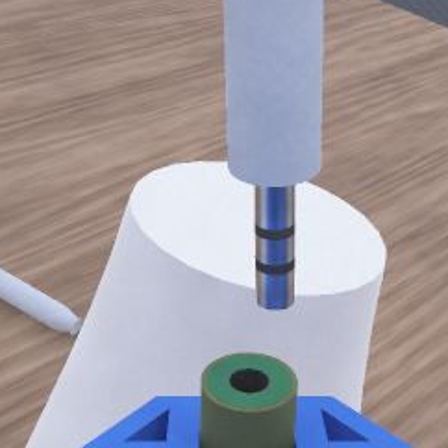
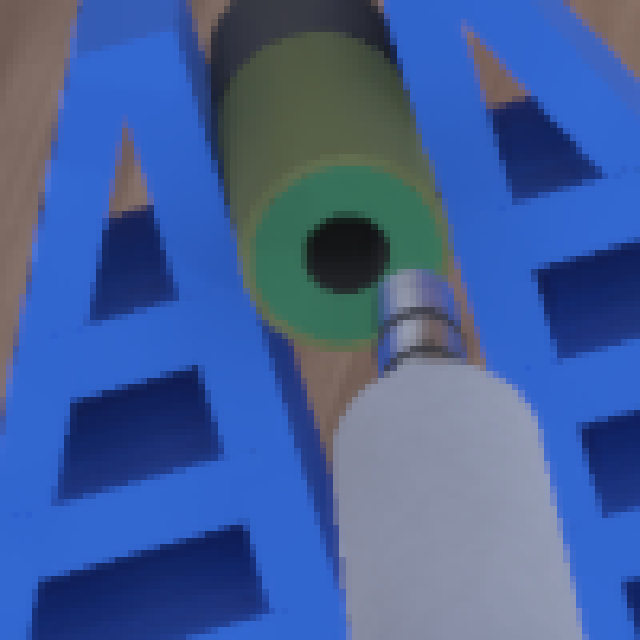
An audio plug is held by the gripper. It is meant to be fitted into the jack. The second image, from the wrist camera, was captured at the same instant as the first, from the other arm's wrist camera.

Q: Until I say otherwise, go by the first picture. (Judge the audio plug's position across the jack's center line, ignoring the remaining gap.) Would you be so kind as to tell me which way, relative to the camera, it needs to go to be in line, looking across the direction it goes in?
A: Toward the camera
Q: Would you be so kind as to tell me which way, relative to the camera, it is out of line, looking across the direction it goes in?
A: Away from the camera
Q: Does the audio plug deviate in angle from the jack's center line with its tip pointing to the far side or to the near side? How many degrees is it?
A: 0 degrees
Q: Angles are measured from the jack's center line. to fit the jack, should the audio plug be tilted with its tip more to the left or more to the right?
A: left
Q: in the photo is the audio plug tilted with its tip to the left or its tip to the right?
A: right
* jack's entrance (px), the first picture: [249, 381]
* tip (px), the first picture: [275, 304]
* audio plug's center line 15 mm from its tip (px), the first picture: [274, 155]
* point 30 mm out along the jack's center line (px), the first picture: [258, 82]
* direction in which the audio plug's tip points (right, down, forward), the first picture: [0.03, 0.88, 0.48]
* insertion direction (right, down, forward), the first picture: [-0.01, 0.88, 0.48]
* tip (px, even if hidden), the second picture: [412, 303]
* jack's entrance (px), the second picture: [346, 254]
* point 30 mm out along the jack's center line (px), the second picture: [423, 585]
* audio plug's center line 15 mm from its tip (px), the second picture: [439, 469]
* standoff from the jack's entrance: 8 mm
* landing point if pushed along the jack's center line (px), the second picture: [392, 226]
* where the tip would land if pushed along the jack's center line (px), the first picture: [272, 377]
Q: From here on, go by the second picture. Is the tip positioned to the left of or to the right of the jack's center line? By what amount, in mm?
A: right, 2 mm
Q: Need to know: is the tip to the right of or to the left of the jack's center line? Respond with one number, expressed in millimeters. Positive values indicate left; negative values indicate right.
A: -2
